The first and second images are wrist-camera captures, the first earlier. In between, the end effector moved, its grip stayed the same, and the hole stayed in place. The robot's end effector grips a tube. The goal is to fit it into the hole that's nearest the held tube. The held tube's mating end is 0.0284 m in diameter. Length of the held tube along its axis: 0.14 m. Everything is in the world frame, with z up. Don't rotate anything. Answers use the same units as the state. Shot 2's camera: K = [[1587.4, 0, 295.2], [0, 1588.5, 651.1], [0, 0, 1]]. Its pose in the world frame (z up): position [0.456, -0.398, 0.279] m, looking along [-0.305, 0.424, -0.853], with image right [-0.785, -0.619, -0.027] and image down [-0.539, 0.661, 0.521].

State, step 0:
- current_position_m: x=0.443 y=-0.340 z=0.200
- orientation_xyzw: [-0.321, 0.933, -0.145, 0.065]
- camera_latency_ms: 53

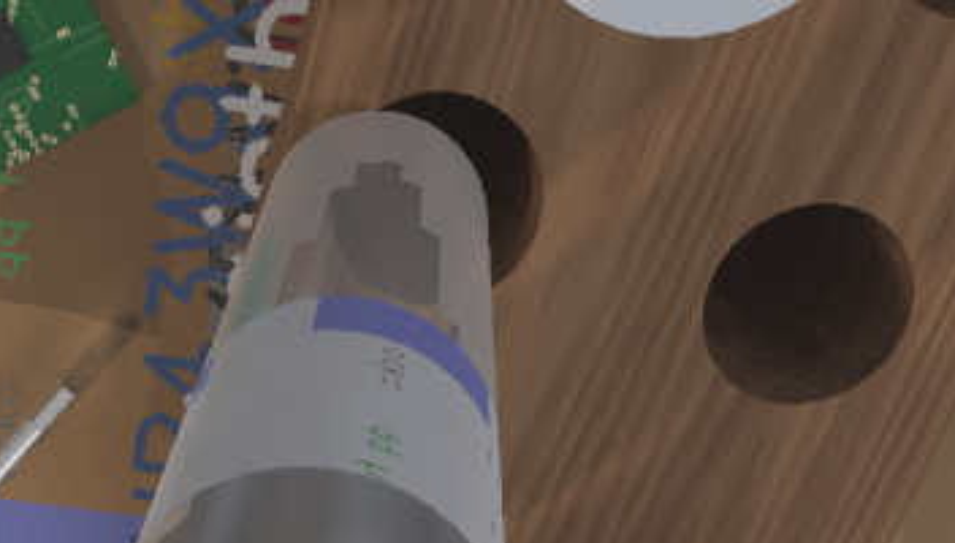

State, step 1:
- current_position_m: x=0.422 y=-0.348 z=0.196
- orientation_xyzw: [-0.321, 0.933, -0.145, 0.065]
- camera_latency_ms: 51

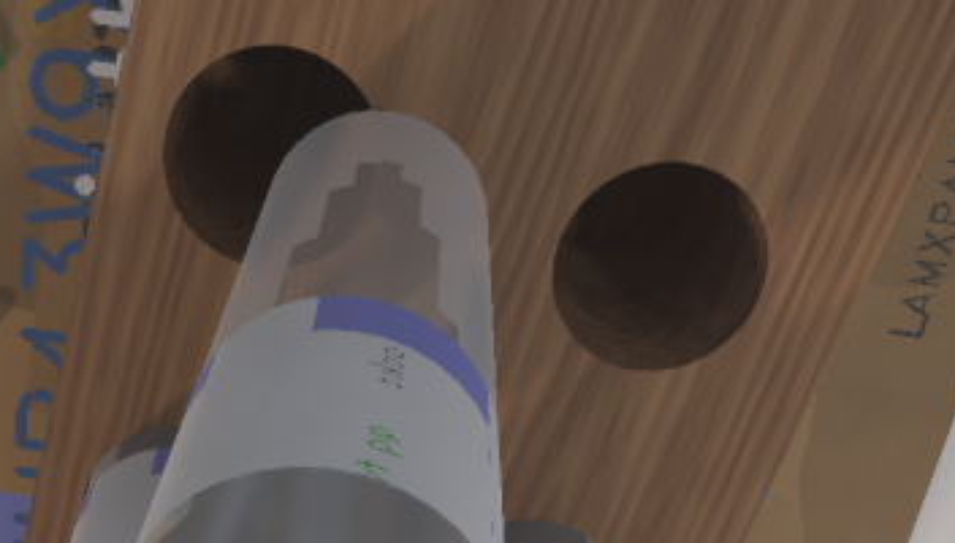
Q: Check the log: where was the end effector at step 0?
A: x=0.443 y=-0.340 z=0.200
